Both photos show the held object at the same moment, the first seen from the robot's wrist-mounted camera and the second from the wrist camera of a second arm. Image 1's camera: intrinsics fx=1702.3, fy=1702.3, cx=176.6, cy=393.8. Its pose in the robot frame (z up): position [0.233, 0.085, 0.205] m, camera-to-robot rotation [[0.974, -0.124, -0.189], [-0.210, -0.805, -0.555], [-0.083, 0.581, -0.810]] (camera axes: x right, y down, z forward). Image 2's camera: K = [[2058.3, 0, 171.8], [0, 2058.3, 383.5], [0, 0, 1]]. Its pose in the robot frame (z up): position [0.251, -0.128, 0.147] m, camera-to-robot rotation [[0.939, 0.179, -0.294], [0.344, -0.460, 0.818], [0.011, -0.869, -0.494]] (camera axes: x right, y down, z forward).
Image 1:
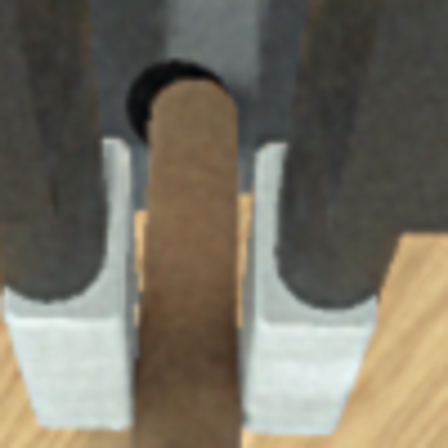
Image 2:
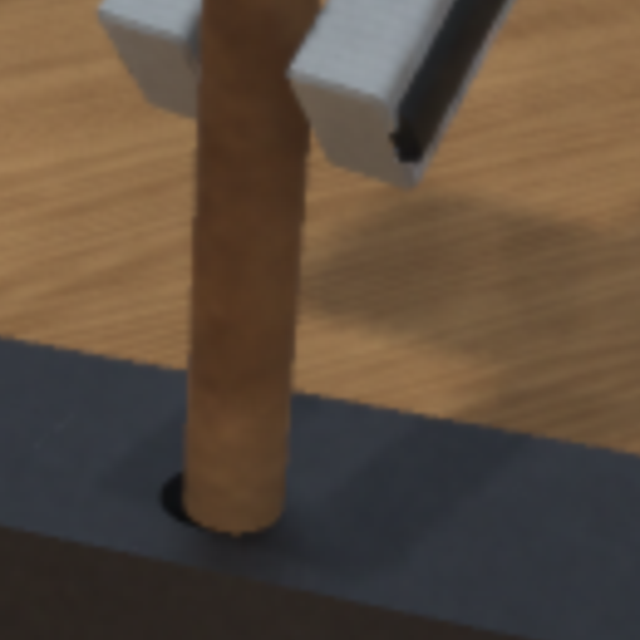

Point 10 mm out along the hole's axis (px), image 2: (224, 396)
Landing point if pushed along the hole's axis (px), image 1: (195, 115)

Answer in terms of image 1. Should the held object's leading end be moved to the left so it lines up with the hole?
Yes
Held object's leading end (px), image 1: (194, 118)
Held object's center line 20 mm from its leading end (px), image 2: (244, 303)

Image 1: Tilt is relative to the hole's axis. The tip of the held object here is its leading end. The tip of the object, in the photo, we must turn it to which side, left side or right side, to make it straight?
right

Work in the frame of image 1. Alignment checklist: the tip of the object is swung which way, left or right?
left

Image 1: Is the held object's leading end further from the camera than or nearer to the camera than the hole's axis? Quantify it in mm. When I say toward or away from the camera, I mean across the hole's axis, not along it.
0 mm

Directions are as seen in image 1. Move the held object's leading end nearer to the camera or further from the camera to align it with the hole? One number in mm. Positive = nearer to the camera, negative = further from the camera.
0
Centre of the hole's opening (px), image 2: (221, 497)
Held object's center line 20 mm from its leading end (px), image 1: (191, 231)
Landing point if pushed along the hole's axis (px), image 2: (233, 506)
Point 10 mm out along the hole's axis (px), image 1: (170, 155)
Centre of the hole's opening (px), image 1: (178, 108)
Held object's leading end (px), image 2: (233, 501)

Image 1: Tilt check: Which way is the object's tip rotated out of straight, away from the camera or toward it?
The tip is rotated 3° toward the camera.

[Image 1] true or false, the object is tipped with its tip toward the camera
true
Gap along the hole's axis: 1 mm
